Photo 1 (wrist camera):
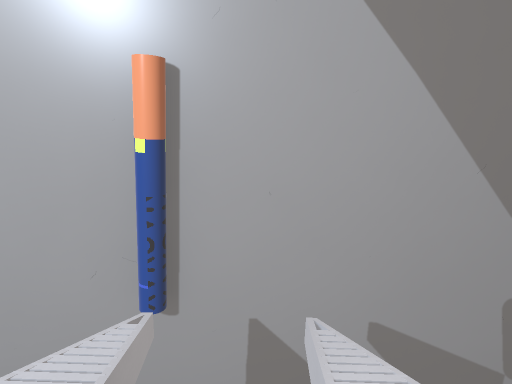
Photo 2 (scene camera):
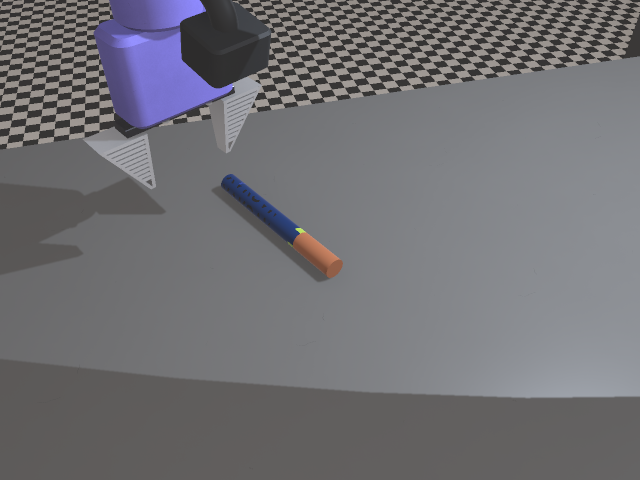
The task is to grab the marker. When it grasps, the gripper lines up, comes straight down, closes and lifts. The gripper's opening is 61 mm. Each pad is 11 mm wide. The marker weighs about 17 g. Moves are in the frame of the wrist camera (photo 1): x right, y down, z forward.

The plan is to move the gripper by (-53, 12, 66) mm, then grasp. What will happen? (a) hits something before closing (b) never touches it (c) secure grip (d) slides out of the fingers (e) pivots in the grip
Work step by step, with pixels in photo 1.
Open fingertips: (100, 299) and (200, 302)
Their height above the table: 6 mm
Way in: clear.
The fingers overlap it by 11 mm from their tips.
Width at the pads: 15 mm
Once gripped, the pads press on it head-on.
Weight: about 17 g
Center of mass: (151, 192), 68 mm horizontally from the middle of where it's gripped
The pads can hold that.
Answer: c

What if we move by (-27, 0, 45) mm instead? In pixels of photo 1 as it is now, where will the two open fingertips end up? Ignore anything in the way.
(130, 290) and (243, 294)

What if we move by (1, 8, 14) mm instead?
(165, 330) and (302, 335)
